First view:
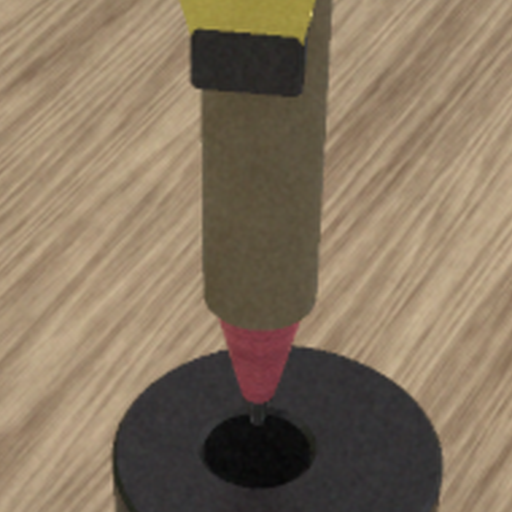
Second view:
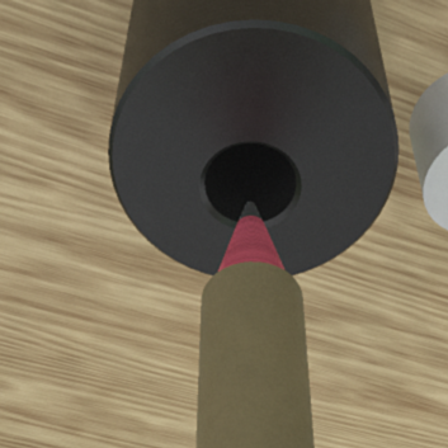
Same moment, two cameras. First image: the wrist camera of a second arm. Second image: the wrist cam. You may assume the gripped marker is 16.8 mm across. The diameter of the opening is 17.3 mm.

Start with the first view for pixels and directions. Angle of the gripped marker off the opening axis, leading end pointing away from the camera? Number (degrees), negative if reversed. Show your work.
Leading end at [257, 422]
50 mm back along its center line: [263, 158]
If it were straight, that would be at [263, 157]
The difference has a component of 1.3 px nearer to the camera
At about 4.34 px/mm, that's 1.3 / 4.34 = 0.3 mm
Its back end leans asin(0.3 / 50) = 0° that way
Answer: 0
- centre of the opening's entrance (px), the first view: [257, 446]
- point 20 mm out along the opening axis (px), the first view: [259, 352]
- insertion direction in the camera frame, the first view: [-0.07, 0.65, 0.75]
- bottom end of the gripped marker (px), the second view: [250, 205]
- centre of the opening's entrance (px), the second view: [250, 188]
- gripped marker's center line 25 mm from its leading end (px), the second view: [252, 296]
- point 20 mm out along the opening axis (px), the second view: [251, 256]
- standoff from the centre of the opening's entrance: 5.2 mm
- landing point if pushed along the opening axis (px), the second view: [250, 188]
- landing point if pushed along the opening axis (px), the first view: [256, 445]
